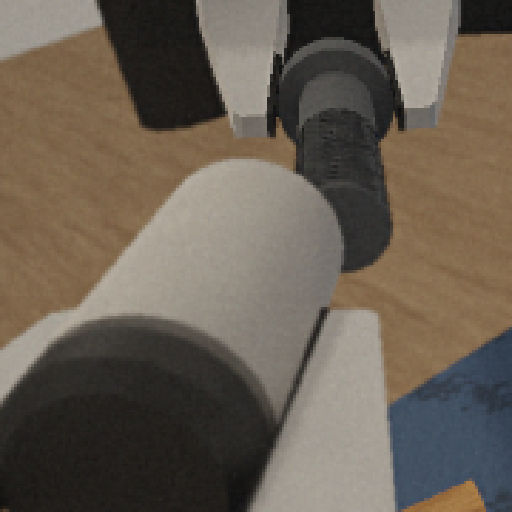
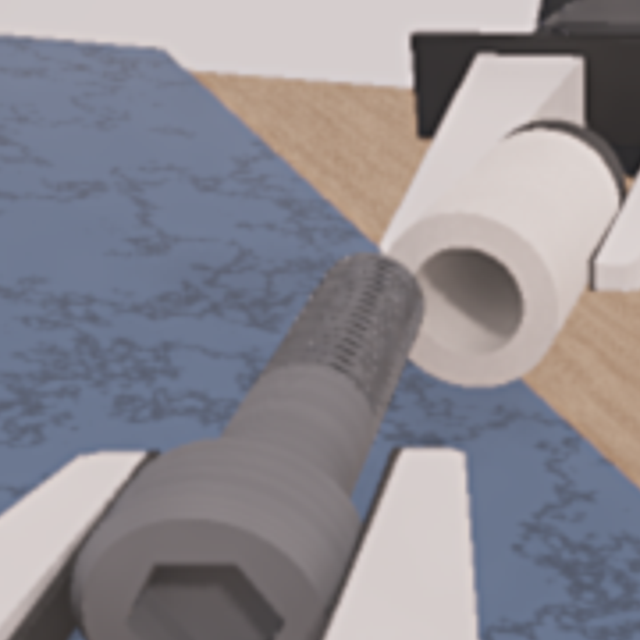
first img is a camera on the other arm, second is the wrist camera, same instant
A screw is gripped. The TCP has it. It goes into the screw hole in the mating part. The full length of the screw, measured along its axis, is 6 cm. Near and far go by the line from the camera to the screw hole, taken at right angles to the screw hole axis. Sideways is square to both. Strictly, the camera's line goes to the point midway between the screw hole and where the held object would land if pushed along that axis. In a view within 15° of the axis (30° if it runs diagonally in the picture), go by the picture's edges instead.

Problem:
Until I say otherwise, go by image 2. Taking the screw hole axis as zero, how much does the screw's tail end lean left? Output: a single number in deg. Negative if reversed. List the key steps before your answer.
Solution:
Tip at [373, 301]
50 mm back along its center line: [245, 544]
If it were straight, that would be at [136, 542]
The difference has a component of 105.7 px right
At about 12.63 px/mm, that's 105.7 / 12.63 = 8.4 mm
Its tail end leans asin(8.4 / 50) = 10° that way, so its tip points left
Final answer: -10

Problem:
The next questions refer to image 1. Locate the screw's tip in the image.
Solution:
[342, 230]

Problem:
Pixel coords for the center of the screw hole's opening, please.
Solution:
[253, 244]

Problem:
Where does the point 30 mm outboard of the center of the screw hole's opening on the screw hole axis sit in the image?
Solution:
[301, 158]

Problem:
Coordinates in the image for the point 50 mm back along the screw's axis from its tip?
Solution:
[336, 108]

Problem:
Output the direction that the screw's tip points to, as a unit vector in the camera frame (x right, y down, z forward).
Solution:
[0.17, 0.41, -0.90]

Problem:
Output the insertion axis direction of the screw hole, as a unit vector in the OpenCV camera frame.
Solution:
[0.00, 0.42, -0.91]

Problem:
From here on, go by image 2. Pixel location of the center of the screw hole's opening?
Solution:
[467, 301]

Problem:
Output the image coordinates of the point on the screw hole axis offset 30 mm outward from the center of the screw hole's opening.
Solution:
[371, 422]

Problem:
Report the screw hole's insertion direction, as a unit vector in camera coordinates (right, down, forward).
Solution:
[0.16, -0.40, 0.90]

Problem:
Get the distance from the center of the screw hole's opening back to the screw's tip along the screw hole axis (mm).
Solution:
2.8 mm

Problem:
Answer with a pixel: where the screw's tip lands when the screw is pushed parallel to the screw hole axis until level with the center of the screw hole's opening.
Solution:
[381, 292]

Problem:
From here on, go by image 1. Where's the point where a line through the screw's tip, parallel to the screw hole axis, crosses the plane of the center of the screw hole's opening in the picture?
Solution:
[338, 239]

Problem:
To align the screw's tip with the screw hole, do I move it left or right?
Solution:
Left

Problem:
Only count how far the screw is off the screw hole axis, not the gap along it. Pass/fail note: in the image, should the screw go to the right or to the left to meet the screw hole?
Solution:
To the left

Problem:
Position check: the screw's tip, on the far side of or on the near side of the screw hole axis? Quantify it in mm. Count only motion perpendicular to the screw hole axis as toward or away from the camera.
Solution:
Near side, 5.1 mm
